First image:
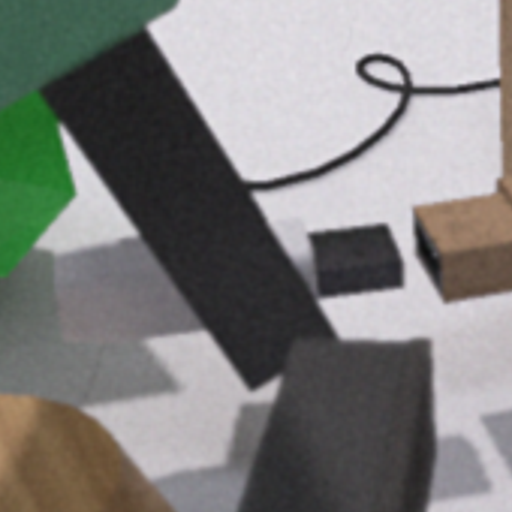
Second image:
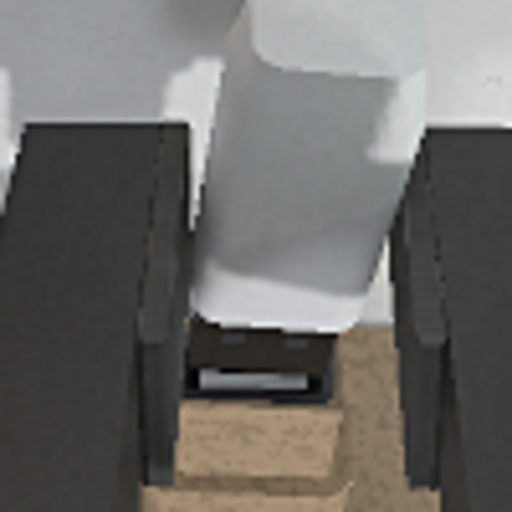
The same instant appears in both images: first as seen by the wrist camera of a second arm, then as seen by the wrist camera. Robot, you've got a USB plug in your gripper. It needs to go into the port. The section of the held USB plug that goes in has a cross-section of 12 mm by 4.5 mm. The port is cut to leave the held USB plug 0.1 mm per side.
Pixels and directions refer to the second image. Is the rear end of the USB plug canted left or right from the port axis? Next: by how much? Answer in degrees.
Right, 4 degrees

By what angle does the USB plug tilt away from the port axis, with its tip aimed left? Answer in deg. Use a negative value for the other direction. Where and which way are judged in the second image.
+4
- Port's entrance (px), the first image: (427, 254)
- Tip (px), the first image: (396, 254)
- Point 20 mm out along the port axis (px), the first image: (284, 277)
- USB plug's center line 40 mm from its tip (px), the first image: (96, 292)
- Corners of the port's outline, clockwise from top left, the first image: (415, 220), (439, 258), (440, 289), (416, 250)
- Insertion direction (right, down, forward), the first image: [0.94, -0.17, 0.29]
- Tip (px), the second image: (257, 349)
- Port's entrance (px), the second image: (254, 367)
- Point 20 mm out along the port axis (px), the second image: (267, 244)
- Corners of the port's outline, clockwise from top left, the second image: (186, 340), (322, 346), (323, 394), (183, 388)
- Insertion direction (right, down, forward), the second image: [-0.06, 0.61, 0.79]
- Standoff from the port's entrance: 4 mm
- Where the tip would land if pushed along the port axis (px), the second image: (254, 374)
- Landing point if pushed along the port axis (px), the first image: (427, 249)
